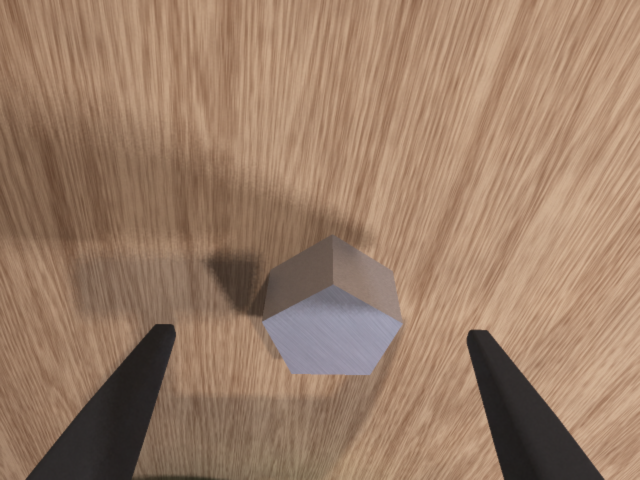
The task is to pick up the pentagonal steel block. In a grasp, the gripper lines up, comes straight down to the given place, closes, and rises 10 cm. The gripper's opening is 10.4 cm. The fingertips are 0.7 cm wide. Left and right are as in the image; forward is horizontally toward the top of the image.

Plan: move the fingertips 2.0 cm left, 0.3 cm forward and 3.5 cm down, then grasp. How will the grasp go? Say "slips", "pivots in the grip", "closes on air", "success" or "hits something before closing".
slips

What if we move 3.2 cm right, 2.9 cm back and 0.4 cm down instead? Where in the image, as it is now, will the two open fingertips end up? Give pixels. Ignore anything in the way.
(270, 371) and (529, 376)

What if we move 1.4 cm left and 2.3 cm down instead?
(158, 285) and (417, 289)

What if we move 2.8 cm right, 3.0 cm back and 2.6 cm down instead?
(268, 333) and (501, 337)
